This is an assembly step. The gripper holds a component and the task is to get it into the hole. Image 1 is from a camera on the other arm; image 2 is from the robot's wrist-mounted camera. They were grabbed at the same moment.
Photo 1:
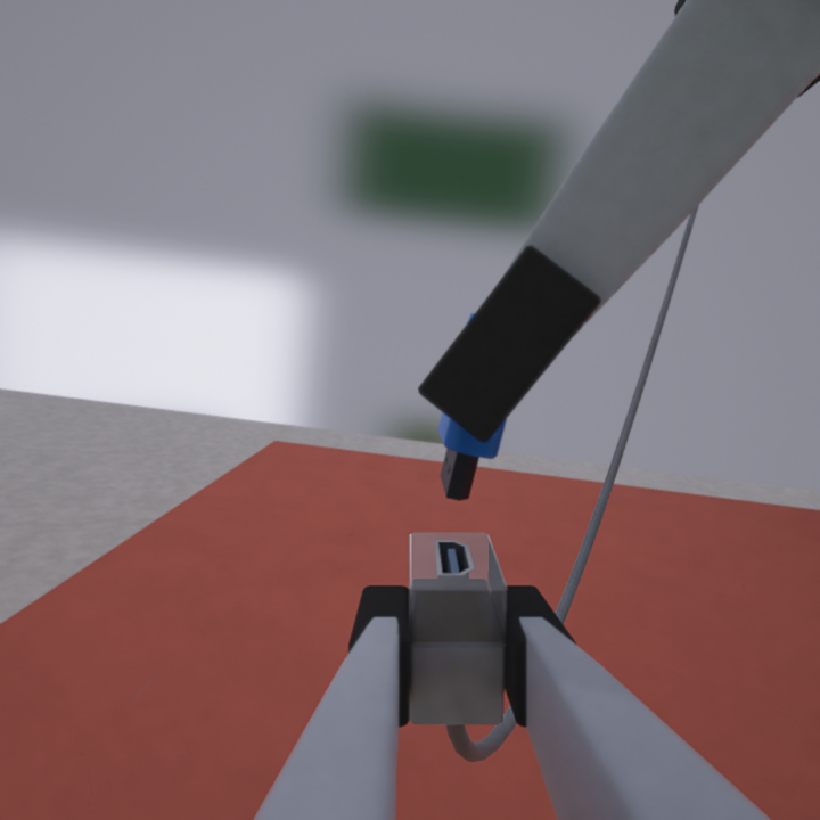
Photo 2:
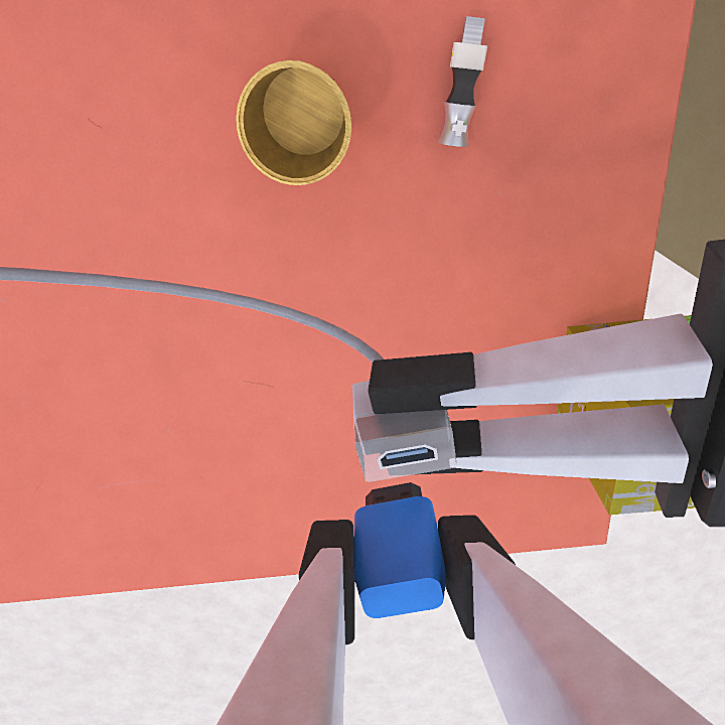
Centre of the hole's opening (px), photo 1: (453, 556)
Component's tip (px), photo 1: (453, 489)
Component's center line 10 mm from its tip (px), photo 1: (466, 439)
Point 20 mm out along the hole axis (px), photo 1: (454, 451)
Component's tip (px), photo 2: (393, 492)
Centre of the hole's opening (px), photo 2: (407, 456)
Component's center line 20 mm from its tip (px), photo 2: (397, 550)
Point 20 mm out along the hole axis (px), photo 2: (416, 518)
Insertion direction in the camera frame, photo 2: [-0.05, -0.60, 0.80]
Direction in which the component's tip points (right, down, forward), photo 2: [0.00, -0.41, 0.91]
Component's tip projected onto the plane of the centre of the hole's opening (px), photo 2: (389, 458)
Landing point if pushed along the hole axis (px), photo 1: (453, 546)

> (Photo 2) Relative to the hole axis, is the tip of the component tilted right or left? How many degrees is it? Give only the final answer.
1° right

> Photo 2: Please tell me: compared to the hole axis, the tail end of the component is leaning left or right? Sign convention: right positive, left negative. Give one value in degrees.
-1

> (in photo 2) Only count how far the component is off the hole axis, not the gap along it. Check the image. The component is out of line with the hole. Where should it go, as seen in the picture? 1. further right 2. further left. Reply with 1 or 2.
1

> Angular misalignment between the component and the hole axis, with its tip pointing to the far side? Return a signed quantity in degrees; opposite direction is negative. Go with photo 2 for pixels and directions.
13

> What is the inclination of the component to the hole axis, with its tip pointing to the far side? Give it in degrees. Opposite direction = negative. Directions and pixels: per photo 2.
13

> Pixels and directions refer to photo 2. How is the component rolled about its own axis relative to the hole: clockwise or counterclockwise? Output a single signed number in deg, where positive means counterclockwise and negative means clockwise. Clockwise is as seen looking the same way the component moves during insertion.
2
